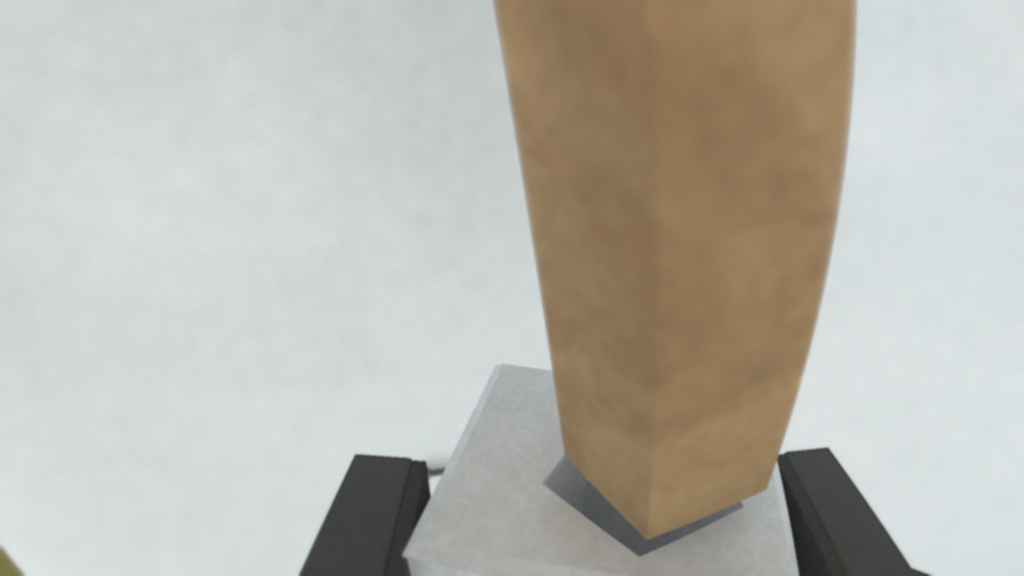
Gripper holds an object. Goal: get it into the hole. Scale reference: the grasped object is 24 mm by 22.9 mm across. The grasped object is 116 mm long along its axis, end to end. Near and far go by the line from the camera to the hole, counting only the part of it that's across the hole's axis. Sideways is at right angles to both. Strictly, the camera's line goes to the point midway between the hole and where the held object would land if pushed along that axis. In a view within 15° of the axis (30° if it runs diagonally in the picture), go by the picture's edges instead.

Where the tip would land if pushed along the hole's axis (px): (663, 476)
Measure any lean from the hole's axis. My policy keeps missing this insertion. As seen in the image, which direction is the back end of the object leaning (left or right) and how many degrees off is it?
Left, 5 degrees
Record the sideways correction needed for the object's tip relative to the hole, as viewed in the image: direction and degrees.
Left, 5°
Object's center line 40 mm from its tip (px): (681, 106)
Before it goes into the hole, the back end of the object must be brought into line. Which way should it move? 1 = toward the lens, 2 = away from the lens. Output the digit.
2
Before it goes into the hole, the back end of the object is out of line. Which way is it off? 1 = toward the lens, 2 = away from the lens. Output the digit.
1
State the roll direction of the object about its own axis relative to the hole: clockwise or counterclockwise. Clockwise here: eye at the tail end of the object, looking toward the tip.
Clockwise
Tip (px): (670, 448)
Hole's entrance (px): (645, 474)
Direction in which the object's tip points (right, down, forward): [0.15, 0.81, 0.56]
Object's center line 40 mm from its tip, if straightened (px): (729, 93)
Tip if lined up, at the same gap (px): (652, 446)
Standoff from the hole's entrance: 5 mm
